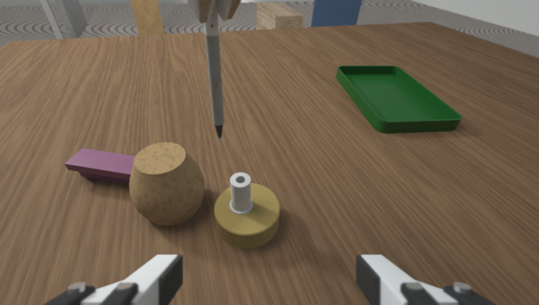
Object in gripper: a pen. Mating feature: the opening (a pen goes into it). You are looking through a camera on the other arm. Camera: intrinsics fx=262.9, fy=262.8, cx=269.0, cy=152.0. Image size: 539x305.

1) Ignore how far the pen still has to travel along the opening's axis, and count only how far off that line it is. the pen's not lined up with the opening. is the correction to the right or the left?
to the right
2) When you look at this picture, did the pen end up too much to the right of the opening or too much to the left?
left
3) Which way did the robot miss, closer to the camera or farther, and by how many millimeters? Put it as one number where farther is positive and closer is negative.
+3.7 mm
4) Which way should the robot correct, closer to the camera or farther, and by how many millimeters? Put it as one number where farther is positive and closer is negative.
-3.7 mm
